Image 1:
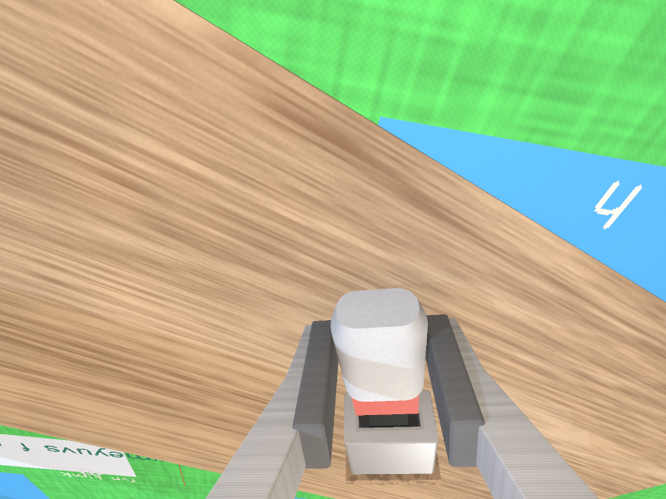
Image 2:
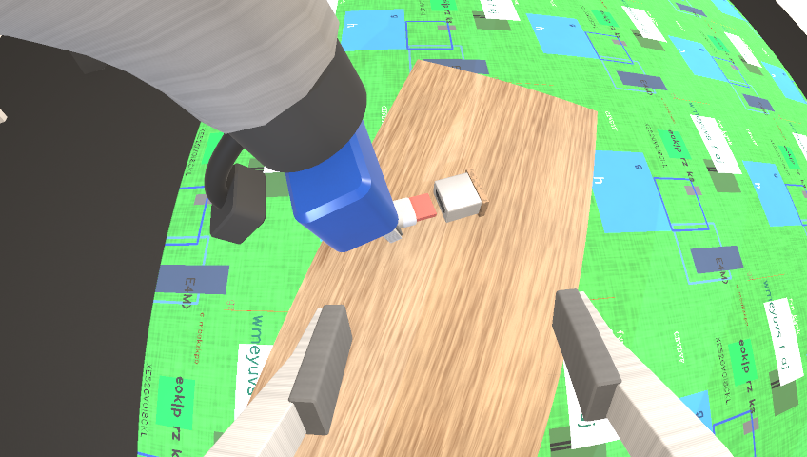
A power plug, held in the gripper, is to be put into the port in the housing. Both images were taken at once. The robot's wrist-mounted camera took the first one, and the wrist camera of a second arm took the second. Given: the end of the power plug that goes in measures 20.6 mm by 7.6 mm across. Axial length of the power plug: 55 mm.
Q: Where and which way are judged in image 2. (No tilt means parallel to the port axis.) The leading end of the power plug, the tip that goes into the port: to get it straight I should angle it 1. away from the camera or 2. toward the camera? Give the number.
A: 2
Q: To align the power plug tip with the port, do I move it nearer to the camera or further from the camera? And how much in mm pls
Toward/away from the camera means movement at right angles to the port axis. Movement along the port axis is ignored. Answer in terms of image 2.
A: 0 mm
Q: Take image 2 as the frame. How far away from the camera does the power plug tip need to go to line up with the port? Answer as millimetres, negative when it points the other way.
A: 0
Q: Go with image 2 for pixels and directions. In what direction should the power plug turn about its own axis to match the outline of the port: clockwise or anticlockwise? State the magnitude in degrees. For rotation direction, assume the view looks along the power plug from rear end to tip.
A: 0.0°
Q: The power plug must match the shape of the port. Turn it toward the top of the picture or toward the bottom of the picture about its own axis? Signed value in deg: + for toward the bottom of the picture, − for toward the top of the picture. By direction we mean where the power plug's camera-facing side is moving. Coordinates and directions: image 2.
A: 0.0
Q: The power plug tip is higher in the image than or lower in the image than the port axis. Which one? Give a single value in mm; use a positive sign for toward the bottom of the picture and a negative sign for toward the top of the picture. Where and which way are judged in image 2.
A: 1
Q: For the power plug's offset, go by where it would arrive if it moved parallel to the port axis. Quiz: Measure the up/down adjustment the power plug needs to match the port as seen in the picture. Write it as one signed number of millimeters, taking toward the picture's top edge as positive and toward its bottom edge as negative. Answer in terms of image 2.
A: +1 mm
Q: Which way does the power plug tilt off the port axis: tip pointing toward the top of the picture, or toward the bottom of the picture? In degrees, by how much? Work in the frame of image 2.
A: Down, 1.2°
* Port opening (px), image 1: (388, 415)
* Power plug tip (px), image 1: (385, 403)
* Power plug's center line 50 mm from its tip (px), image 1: (378, 320)
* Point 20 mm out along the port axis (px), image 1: (386, 387)
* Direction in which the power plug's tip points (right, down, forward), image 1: [0.14, 0.70, 0.70]
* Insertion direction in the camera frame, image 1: [0.12, 0.74, 0.66]
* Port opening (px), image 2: (440, 202)
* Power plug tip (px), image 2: (431, 205)
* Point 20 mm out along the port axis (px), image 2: (417, 208)
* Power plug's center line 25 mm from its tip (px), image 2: (402, 213)
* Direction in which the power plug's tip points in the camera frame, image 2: [0.95, -0.26, 0.20]
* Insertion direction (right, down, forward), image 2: [0.95, -0.28, 0.14]
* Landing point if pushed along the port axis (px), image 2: (440, 203)
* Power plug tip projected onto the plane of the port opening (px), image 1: (386, 413)
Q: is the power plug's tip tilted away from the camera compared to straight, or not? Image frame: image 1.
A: yes
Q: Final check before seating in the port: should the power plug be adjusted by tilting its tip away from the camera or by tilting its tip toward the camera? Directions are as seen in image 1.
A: It should be adjusted by tilting its tip 3.6° toward the camera.
